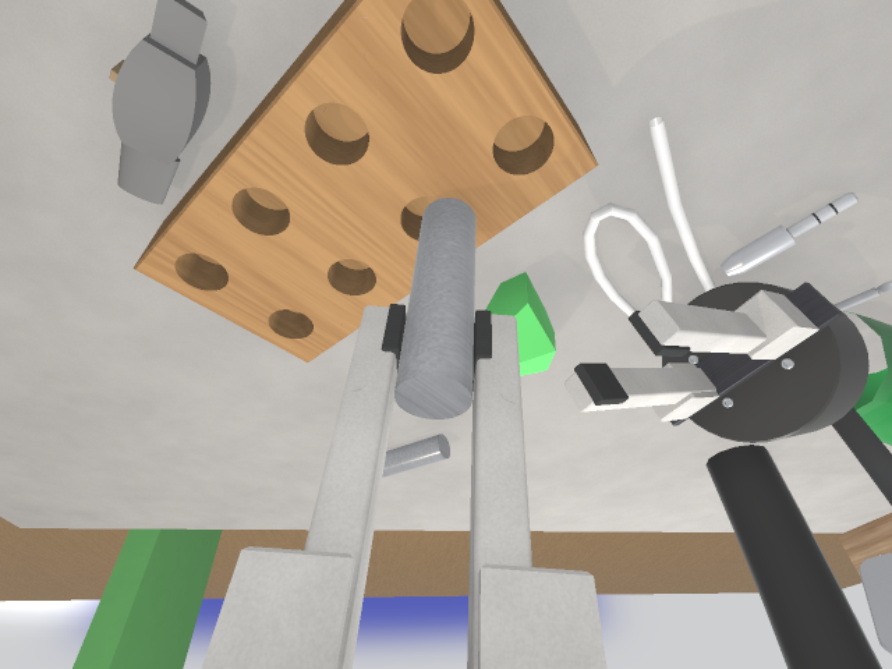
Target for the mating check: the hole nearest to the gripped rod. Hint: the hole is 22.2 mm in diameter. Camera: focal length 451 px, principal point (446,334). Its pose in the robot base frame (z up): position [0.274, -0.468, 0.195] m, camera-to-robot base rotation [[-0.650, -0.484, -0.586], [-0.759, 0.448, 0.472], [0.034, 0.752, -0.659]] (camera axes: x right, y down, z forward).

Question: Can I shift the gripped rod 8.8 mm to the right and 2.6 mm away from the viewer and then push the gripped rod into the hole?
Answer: No. That move goes the wrong way. Swing the gripped rod's rear end 5° to the right, pivoting on its leading end. Shift the gripped rod 8.8 mm to the left and 2.6 mm away from the viewer. Then push it straight in.
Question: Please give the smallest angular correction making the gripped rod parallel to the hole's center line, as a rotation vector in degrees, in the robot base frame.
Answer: [4, -4, 0]
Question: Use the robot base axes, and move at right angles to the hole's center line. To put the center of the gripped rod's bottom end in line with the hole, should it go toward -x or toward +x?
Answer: +x
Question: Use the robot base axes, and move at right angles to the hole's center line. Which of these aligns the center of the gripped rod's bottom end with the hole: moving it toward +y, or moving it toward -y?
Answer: +y
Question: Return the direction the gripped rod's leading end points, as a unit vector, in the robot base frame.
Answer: [-0.06, -0.07, -1.00]
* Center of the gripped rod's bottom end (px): (449,221)
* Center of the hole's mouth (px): (427,220)
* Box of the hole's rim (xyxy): [400, 196, 454, 242]
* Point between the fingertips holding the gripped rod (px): (439,326)
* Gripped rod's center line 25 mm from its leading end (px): (445,261)
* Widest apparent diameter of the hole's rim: 54 px
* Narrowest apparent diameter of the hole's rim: 45 px
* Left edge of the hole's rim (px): (400,221)
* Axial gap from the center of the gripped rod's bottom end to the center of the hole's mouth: 5.2 mm
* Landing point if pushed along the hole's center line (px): (448,214)
